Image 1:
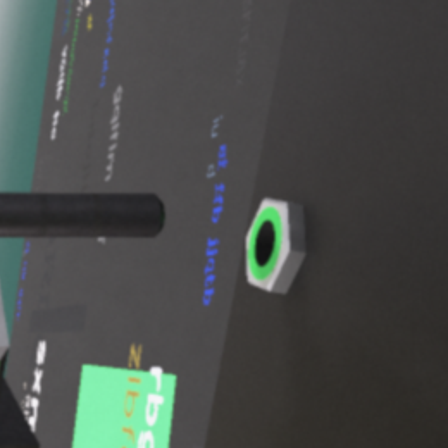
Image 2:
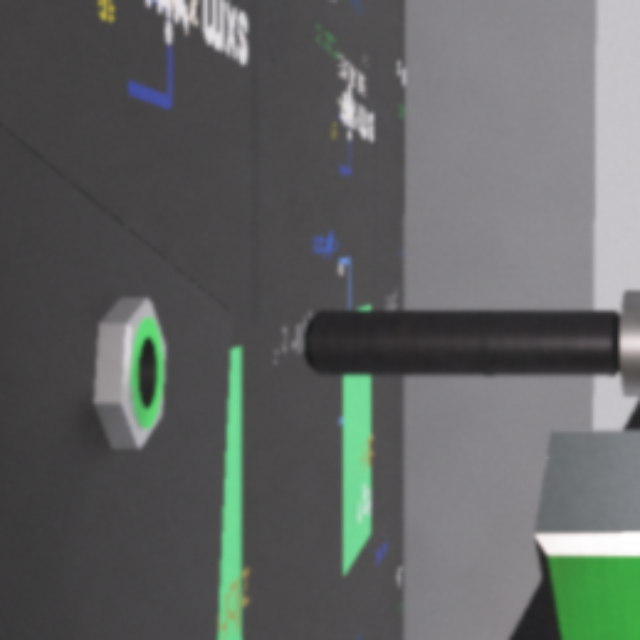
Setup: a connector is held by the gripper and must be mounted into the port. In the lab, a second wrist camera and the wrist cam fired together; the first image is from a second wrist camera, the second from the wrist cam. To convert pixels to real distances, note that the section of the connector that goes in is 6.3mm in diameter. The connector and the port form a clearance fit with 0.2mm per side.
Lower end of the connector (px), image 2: x=311, y=342
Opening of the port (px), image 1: x=264, y=243
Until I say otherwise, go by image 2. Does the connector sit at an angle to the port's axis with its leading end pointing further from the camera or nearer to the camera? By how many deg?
Further, 9.2°
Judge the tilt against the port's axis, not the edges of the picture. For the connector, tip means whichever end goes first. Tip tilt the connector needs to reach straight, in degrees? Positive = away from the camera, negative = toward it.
-9.2°
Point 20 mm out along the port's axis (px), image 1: x=122, y=219
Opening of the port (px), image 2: x=147, y=372
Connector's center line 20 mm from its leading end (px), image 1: x=18, y=215
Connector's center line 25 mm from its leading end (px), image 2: x=573, y=343
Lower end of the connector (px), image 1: x=159, y=215
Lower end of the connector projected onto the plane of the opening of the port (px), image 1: x=257, y=231
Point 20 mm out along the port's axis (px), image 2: x=373, y=372
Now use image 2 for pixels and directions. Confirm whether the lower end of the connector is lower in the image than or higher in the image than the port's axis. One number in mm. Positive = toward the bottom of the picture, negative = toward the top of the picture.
-3
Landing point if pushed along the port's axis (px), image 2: x=153, y=342
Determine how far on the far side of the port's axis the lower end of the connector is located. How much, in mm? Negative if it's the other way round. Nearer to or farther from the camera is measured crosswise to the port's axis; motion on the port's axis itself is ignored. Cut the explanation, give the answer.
+2
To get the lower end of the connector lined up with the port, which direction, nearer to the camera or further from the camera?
Nearer
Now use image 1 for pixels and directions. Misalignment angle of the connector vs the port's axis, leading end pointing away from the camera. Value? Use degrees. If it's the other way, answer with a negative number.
+1.1
